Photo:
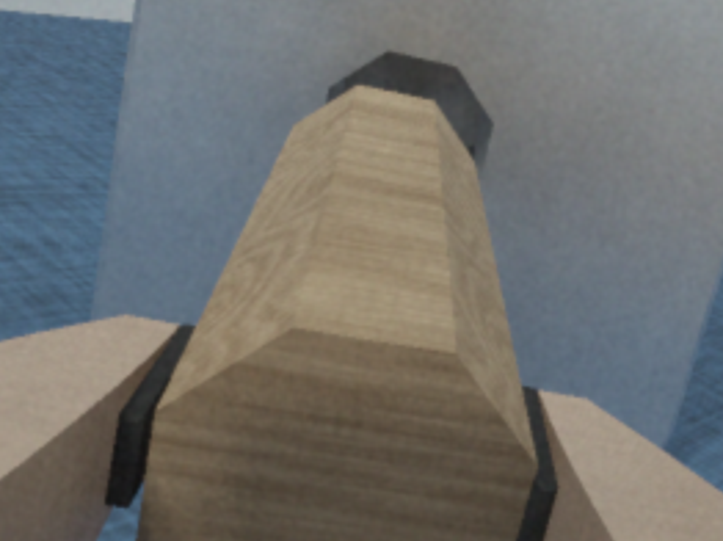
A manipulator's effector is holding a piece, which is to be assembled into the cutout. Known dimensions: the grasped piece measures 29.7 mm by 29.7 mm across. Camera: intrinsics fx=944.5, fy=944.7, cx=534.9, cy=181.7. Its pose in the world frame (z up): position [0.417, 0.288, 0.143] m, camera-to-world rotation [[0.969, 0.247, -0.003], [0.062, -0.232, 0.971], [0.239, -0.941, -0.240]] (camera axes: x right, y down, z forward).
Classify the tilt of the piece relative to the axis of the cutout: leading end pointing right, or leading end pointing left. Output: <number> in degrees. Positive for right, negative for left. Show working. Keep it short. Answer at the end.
Leading end at [378, 179]
50 mm back along its center line: [362, 311]
If it were straight, that would be at [346, 295]
The difference has a component of 15.4 px right
At about 8.86 px/mm, that's 15.4 / 8.86 = 1.7 mm
Its rear end leans asin(1.7 / 50) = 2° that way, so its leading end points left
=> -2
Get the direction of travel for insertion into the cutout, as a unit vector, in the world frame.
[-0.15, 0.99, 0.00]
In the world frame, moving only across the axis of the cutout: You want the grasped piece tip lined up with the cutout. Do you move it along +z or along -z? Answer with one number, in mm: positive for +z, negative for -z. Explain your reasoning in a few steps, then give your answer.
Move right ≈ 3.6 mm, along [0.96, 0.15, 0.24]
Move down in the image ≈ -2.4 mm, along [0.24, 0.04, -0.97]
z: 3.6 × 0.24 + -2.4 × -0.97 = 3.2 mm
=> 3.2
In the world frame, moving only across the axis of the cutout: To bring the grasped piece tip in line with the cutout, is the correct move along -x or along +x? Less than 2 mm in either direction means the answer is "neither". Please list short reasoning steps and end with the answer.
Move right ≈ 3.6 mm, along [0.96, 0.15, 0.24]
Move down in the image ≈ -2.4 mm, along [0.24, 0.04, -0.97]
x: 3.6 × 0.96 + -2.4 × 0.24 = 2.9 mm
=> +x
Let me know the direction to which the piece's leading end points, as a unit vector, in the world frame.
[-0.20, 0.98, 0.03]
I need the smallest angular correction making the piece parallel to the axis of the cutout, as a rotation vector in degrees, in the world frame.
[-2, 0, -3]
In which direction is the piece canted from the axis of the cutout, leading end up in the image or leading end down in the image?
up
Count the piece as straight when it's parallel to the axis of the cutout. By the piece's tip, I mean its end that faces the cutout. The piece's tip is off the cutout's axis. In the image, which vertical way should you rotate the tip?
Down
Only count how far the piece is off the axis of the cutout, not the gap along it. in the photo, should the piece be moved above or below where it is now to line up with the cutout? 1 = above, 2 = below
1
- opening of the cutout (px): [405, 139]
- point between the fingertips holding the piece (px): [356, 392]
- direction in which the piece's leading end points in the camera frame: [-0.12, -0.31, 0.94]
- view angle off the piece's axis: 18°
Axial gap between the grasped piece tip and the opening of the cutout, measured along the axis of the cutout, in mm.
Unclear when looking along the axis: probably 4 to 22 mm. A side view would settle it.
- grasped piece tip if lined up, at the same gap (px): [400, 164]
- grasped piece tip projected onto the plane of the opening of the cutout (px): [385, 152]
